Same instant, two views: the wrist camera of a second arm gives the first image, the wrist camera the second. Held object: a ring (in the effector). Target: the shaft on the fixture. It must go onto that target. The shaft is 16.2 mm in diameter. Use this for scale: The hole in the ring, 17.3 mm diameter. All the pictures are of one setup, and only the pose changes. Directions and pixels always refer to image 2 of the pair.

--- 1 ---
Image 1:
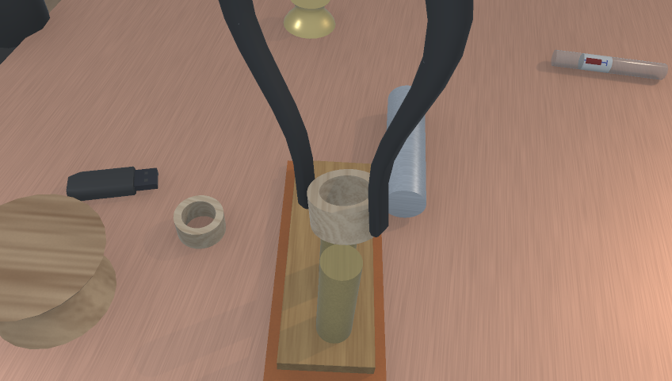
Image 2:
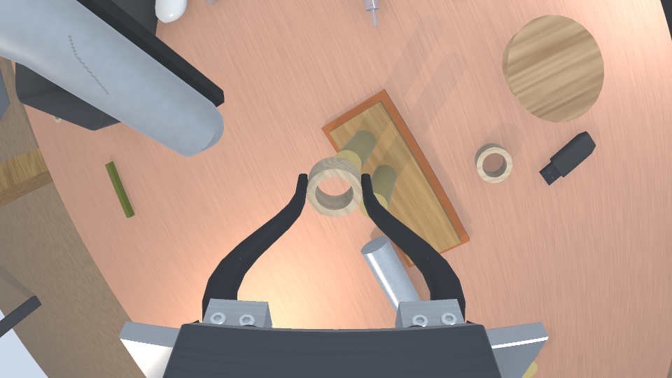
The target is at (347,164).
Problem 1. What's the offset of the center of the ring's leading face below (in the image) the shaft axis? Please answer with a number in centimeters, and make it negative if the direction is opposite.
+0.02

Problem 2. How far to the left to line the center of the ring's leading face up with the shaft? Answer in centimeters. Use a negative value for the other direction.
-0.04

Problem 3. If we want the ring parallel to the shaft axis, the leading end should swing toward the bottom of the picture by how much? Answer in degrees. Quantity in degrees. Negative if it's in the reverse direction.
+9
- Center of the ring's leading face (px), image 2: (334,180)
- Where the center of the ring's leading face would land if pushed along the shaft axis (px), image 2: (346,164)

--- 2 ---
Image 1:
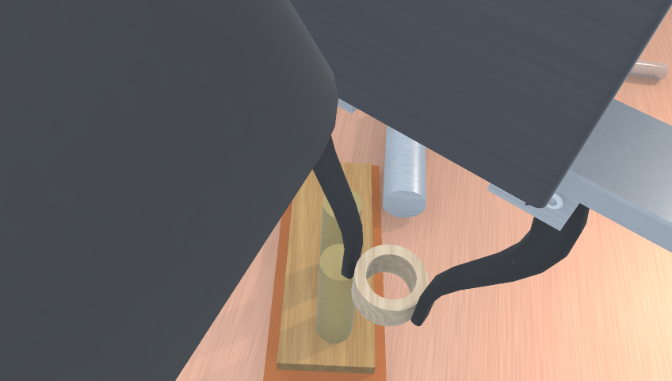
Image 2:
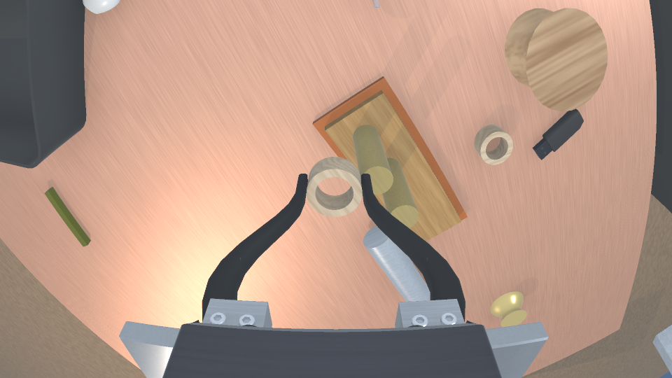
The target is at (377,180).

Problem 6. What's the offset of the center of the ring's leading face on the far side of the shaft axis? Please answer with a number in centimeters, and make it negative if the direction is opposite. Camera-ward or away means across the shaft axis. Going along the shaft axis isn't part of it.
-0.51

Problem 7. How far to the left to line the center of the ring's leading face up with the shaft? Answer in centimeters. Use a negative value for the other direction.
-2.05

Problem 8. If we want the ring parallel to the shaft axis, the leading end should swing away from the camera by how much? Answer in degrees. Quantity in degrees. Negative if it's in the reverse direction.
-2
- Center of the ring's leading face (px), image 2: (334,180)
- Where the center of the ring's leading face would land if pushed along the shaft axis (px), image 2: (334,178)

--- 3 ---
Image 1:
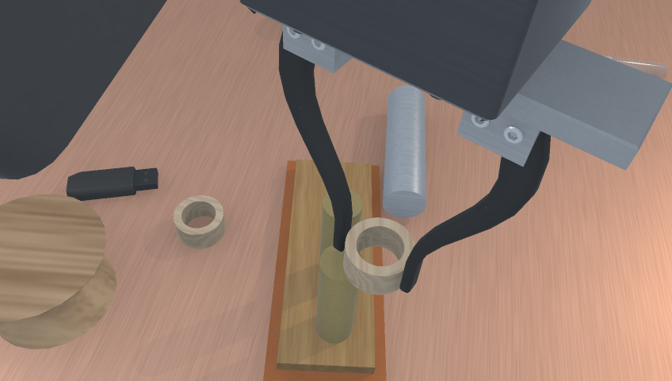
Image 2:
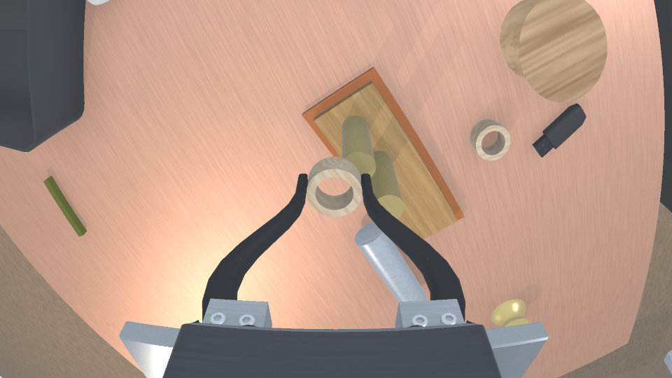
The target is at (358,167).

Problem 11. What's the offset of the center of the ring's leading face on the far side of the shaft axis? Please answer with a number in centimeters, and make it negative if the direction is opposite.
+0.62

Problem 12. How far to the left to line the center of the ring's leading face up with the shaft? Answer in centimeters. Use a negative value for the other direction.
-1.17

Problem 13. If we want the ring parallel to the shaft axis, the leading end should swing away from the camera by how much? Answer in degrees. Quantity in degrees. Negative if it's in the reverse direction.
0
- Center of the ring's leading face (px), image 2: (334,180)
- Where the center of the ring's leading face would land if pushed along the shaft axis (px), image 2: (334,179)

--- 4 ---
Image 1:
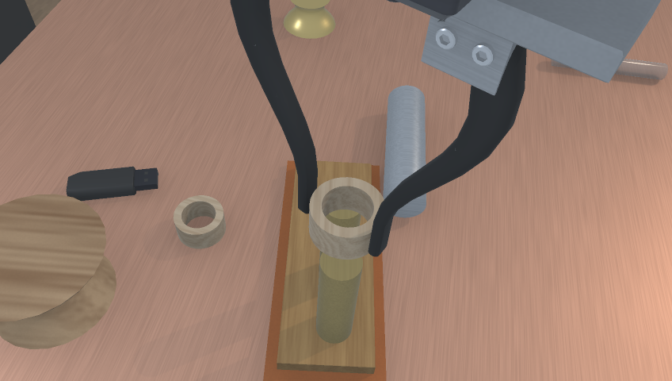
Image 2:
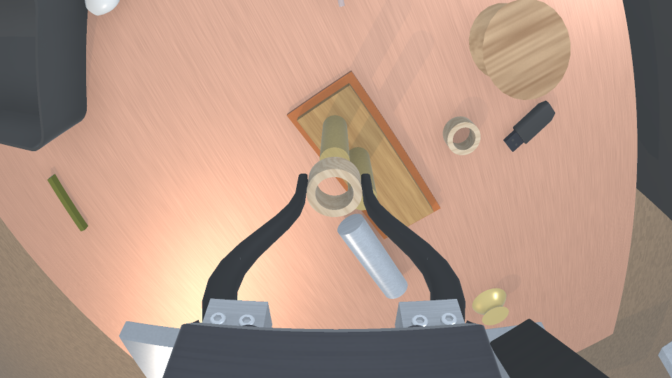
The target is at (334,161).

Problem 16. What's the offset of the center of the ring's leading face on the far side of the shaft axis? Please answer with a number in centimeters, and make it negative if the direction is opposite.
0.00

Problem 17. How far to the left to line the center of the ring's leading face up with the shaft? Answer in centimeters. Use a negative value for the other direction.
0.00

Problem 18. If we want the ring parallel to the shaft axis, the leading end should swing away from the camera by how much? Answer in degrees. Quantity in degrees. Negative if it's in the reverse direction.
0
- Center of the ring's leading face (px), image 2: (334,180)
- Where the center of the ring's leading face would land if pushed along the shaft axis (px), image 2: (334,161)
